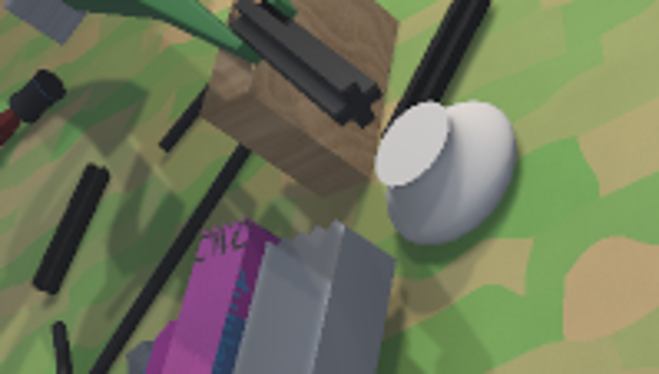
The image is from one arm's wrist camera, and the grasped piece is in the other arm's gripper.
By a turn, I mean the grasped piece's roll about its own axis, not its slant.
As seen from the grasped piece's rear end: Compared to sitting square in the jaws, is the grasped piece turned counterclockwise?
Yes
